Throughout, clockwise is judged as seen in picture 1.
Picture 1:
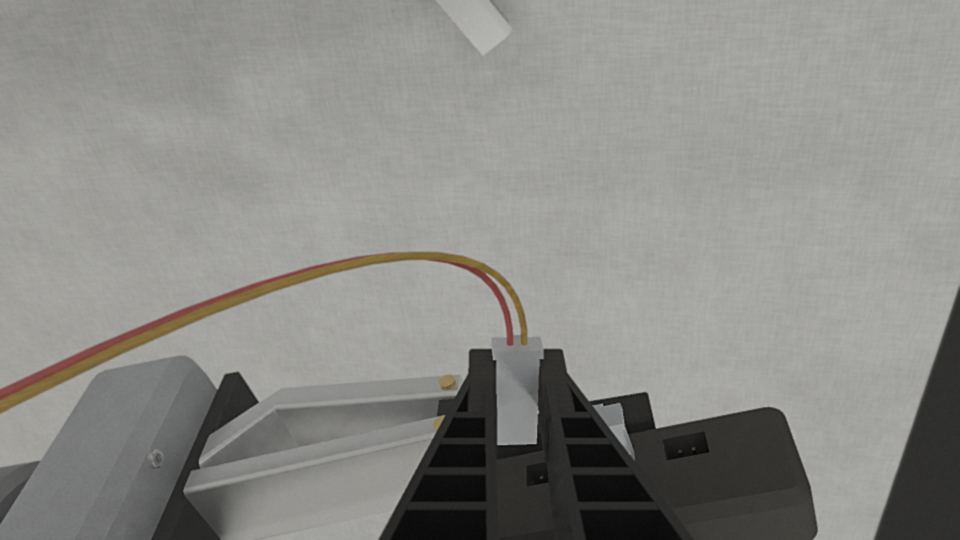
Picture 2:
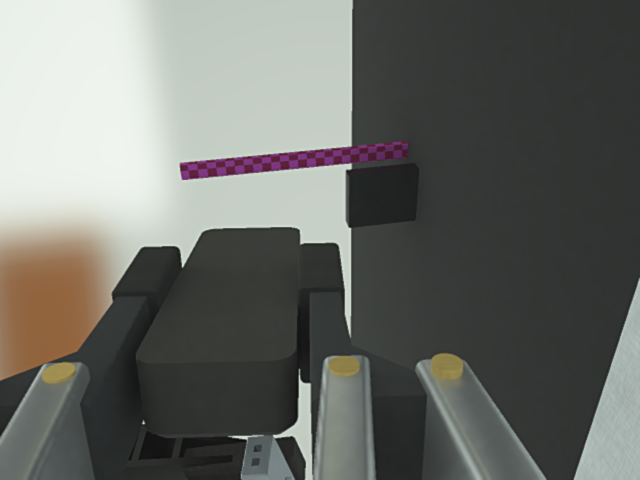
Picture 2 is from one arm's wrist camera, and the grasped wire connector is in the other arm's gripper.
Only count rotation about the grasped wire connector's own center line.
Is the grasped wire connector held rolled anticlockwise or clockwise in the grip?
anticlockwise
